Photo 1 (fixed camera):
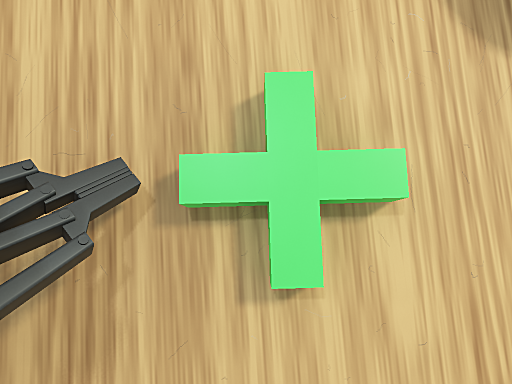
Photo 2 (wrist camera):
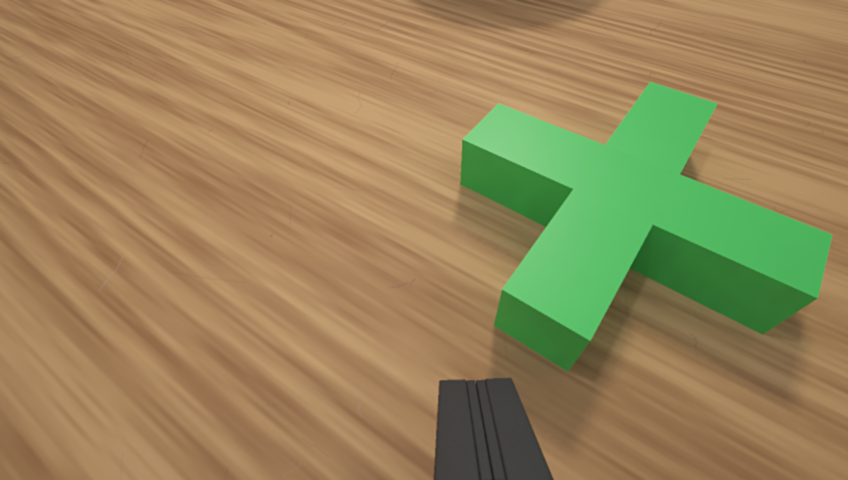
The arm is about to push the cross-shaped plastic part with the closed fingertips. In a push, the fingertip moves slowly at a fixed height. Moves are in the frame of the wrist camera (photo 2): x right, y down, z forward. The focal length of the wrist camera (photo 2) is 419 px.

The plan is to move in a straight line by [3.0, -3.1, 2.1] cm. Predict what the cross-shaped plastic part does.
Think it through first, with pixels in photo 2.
The push goes from [475, 398] to [562, 275].
In photo 2, it goes mostly up.
The center of mass is at [615, 205]. Projected to the push's height, it's at [621, 192].
The push's line passes through the center of mass.
Pushing up, through the center of mass, slides it with almost no turn.
Answer: It slides along with almost no turn.
